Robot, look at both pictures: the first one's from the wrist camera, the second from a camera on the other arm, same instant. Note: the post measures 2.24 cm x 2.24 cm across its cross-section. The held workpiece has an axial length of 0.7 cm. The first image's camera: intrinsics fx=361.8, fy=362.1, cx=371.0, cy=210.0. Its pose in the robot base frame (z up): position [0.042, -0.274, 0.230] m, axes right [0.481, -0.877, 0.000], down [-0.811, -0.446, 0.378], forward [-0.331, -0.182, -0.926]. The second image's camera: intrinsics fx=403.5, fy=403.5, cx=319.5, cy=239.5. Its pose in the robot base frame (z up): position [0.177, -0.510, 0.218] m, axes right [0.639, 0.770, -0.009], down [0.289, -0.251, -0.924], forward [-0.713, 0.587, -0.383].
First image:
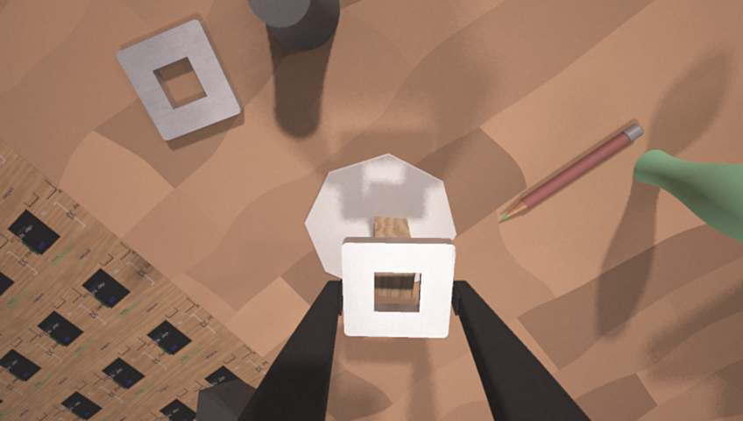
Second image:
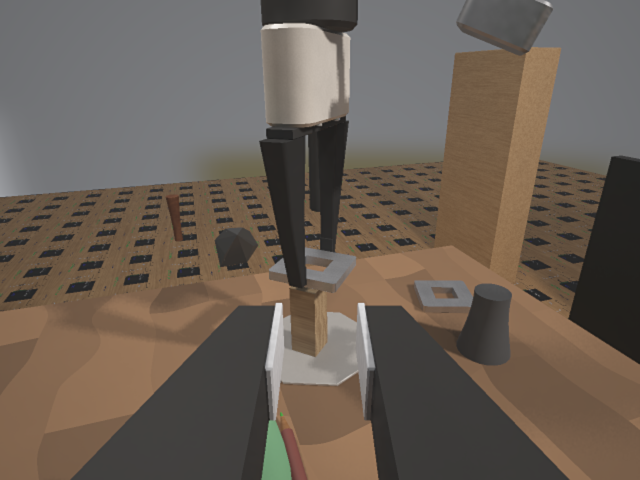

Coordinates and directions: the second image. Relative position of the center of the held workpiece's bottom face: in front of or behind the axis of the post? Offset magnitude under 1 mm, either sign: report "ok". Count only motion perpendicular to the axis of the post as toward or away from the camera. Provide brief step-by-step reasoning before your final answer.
The second image: leading end at (314, 271), post at (308, 284)
The first image: leading end at (396, 284), post at (394, 279)
Let g be the gap along the axis, d the offset away from the second image's camera, and s the offset to the right in the second image
s ≈ 4.7 mm
In the second image it looks 9.9 mm out along the axis: 0.88 g + 0.48 d = 9.9
In the first image it looks 1.0 mm across the axis (right is positive): -0.96 d - 0.29 s = 1.0
Solving: g = 12.6 mm, d = -2.5 mm
=> in front
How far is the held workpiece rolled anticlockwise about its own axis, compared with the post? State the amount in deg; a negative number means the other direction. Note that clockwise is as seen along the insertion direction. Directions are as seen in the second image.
+5
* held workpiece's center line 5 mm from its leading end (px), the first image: (396, 290)
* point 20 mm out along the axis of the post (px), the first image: (396, 302)
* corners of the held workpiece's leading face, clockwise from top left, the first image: (343, 236), (453, 237), (445, 328), (345, 326)
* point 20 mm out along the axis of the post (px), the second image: (307, 262)
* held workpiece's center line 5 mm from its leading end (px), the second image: (314, 265)
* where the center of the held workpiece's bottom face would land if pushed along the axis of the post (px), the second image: (314, 286)
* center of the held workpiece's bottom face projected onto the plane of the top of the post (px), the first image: (395, 271)
